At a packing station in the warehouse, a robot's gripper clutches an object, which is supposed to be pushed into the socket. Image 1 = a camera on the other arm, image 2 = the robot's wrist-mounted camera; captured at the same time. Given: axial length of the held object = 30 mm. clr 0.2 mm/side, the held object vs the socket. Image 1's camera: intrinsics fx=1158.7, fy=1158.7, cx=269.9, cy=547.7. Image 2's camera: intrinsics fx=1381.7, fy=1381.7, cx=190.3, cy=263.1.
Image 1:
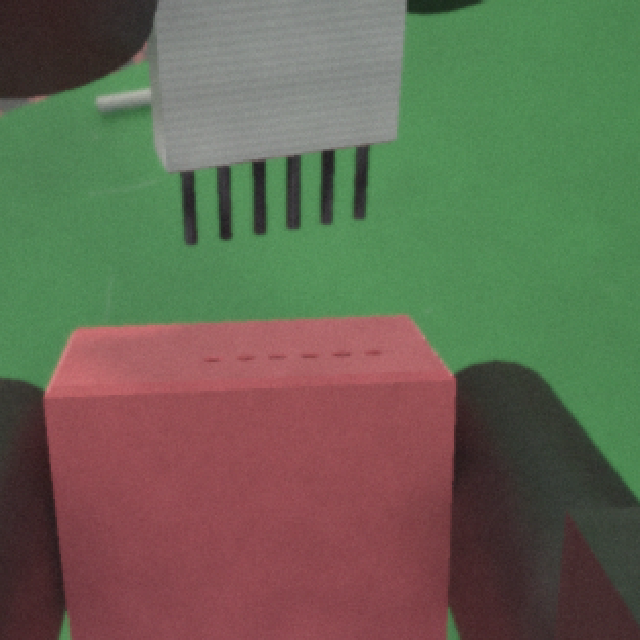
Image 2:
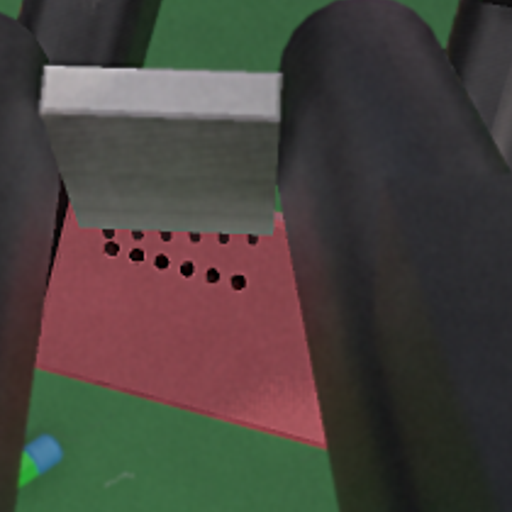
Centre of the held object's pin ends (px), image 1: [276, 229]
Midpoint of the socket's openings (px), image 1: [293, 355]
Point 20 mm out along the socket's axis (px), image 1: [287, 83]
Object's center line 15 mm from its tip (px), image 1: [276, 15]
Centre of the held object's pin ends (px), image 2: [180, 236]
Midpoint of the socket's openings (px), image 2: [174, 265]
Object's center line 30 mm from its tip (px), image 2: [160, 92]
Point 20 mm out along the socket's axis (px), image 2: [139, 275]
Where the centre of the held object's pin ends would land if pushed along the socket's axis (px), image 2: [195, 235]
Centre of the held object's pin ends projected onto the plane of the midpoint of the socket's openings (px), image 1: [280, 367]
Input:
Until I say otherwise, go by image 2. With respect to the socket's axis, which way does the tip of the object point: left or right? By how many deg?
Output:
Left, 5 degrees
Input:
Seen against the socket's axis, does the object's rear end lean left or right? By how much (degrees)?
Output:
Right, 5 degrees
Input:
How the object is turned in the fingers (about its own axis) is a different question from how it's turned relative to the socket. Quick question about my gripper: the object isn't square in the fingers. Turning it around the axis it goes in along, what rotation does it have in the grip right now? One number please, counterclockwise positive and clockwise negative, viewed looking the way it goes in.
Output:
-5°
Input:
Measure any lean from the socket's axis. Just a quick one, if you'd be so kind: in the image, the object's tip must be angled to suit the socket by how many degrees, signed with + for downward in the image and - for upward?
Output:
-20°
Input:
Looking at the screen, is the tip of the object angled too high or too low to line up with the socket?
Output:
Too low
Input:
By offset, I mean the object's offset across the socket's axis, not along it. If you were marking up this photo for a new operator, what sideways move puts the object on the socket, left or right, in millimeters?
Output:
Left, 2.1 mm
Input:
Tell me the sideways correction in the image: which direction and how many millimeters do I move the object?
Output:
Left, 2.1 mm
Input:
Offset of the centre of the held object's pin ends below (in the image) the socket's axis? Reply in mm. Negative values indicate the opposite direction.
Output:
-3.0
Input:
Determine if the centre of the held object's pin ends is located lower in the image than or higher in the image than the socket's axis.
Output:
Higher
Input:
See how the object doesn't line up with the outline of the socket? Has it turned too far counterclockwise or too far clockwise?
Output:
counterclockwise
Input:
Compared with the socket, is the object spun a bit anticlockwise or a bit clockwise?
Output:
anticlockwise
